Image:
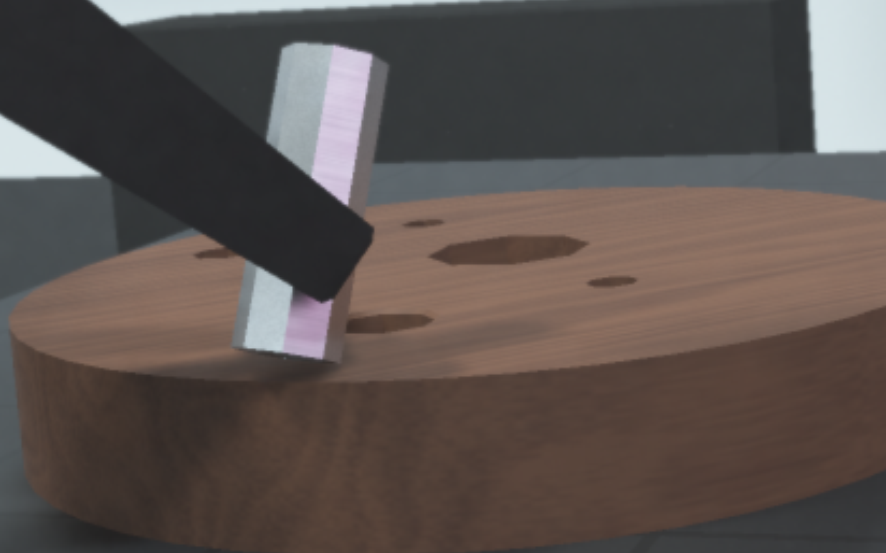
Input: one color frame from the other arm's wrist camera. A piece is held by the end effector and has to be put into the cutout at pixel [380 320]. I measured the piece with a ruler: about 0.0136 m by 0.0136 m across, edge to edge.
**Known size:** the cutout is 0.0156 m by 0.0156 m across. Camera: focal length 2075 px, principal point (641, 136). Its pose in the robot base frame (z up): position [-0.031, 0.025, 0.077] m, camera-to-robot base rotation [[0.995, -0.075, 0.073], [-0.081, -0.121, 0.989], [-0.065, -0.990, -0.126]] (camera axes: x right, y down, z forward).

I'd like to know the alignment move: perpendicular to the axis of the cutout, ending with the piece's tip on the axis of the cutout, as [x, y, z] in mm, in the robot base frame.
[11.1, 31.3, 0.0]
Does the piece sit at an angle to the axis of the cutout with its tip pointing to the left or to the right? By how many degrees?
14° left
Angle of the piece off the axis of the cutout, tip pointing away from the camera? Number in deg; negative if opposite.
-16
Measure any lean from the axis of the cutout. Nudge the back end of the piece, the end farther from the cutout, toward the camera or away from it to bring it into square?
Toward the camera
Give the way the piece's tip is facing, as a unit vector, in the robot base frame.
[-0.22, -0.29, -0.93]
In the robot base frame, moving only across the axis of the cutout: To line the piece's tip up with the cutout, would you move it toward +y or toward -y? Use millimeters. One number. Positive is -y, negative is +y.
-31.3
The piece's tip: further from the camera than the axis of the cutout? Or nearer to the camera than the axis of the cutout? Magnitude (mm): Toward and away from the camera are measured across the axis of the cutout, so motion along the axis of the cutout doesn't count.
30.3 mm nearer
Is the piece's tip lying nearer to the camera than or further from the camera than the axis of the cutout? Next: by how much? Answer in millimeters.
30.3 mm nearer
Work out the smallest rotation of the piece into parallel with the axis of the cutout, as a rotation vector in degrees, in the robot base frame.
[17, -13, 0]
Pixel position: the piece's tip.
(285, 355)
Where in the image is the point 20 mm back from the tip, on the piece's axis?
(310, 209)
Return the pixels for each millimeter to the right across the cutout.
6.8
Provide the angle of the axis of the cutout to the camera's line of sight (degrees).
78
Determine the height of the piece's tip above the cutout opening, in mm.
2.8
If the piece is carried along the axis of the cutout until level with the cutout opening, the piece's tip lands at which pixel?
(287, 376)
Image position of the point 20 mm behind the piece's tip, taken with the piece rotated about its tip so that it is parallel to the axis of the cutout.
(272, 208)
